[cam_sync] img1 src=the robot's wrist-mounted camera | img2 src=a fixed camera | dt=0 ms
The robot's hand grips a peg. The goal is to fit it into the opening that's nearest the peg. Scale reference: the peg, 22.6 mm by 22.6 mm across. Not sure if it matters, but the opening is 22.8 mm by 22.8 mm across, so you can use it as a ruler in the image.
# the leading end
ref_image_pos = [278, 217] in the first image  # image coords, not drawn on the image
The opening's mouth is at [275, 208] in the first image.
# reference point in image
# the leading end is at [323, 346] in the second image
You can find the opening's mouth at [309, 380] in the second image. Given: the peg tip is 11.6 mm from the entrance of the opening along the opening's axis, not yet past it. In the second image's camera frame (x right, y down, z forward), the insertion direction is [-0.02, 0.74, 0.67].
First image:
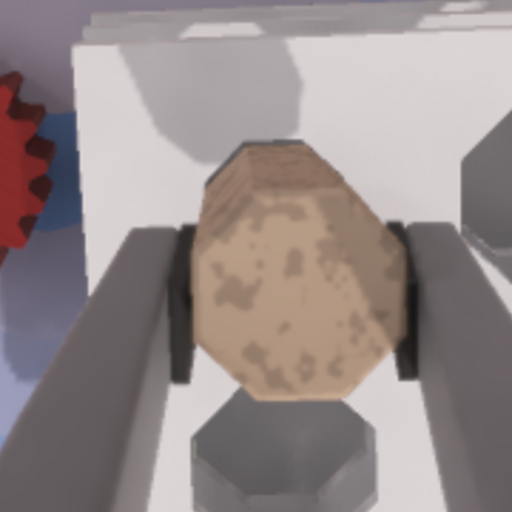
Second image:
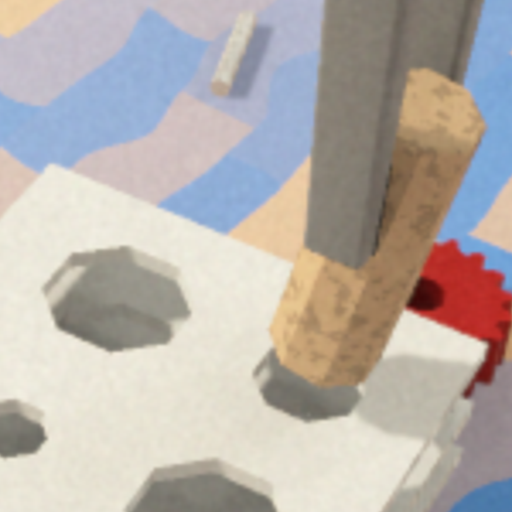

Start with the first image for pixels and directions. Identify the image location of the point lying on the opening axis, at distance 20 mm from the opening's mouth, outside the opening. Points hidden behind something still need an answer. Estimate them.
[280, 244]
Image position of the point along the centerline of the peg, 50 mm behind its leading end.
[291, 266]
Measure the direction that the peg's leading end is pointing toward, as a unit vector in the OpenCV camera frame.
[-0.04, -0.07, 1.00]
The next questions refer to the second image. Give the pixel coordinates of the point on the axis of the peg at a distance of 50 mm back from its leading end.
[393, 183]
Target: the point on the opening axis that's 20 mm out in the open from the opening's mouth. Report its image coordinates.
[321, 313]
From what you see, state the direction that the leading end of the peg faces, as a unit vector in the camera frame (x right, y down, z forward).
[-0.16, 0.68, 0.72]
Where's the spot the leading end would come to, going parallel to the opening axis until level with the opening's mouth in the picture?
[316, 384]
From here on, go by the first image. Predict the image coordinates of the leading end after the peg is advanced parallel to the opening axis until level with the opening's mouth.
[275, 197]
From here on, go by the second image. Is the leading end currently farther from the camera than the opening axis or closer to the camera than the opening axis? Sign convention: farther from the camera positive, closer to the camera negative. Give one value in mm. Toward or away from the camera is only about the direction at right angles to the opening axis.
-1
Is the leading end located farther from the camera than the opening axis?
No
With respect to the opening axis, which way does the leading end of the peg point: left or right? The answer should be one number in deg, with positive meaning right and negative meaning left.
-9
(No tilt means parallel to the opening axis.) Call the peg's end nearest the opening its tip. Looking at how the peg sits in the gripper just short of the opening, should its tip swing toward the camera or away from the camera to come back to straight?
Its tip should swing 3° toward the camera.
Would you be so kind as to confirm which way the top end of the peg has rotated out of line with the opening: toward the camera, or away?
Toward
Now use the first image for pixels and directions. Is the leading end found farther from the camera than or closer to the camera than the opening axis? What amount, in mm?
Closer, 2 mm
